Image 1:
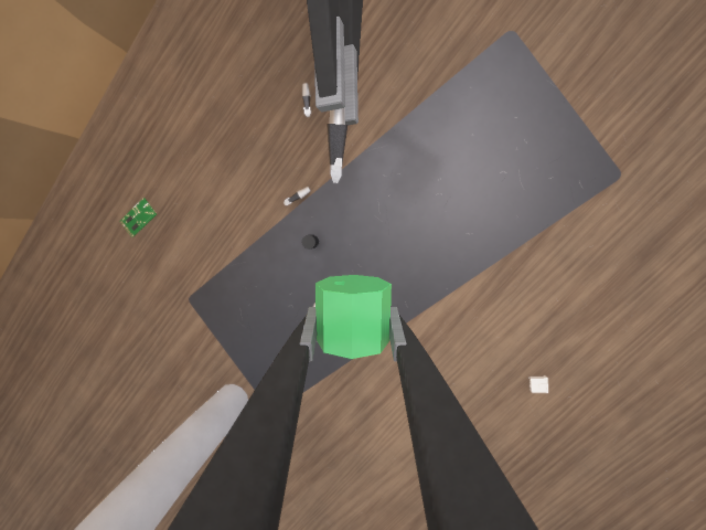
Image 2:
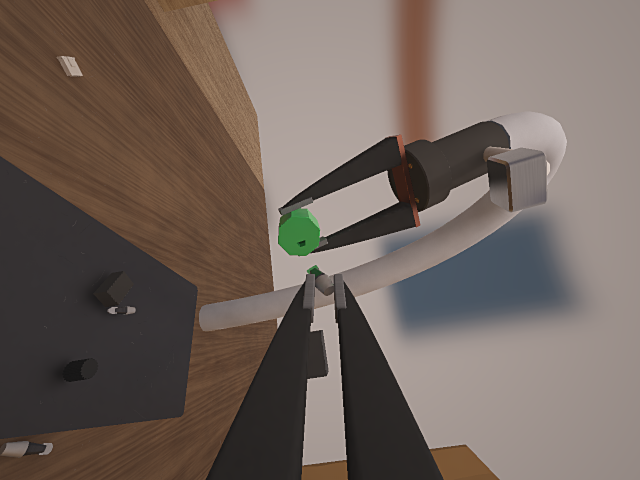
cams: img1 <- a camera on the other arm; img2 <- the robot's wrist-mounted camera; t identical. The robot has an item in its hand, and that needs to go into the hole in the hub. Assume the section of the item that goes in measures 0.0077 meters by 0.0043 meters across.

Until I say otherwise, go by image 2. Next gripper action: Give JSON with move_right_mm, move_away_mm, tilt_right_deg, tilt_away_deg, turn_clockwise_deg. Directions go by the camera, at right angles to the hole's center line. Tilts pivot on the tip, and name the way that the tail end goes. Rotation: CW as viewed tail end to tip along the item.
{"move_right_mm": -4.8, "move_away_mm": -0.5, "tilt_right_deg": -12, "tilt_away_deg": 6, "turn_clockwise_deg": 10}

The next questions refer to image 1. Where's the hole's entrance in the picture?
(339, 283)

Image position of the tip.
(335, 182)

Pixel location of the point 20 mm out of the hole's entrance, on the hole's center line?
(339, 242)

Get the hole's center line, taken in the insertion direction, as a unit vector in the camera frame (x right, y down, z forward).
[-0.01, 0.98, 0.19]

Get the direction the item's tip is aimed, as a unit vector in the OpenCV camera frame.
[-0.06, 0.91, 0.41]

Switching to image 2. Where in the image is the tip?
(311, 268)

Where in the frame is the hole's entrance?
(301, 243)

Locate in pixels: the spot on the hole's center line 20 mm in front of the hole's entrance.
(302, 253)

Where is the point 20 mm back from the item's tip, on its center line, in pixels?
(319, 278)

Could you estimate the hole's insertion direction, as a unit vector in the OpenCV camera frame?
[-0.10, -0.35, 0.93]

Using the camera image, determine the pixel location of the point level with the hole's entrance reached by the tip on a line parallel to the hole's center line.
(307, 243)

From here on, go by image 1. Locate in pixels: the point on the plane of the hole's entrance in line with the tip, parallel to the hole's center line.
(335, 285)

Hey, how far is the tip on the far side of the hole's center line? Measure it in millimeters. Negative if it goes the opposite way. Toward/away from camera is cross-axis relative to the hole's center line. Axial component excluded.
-4

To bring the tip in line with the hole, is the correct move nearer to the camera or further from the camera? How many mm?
4 mm further
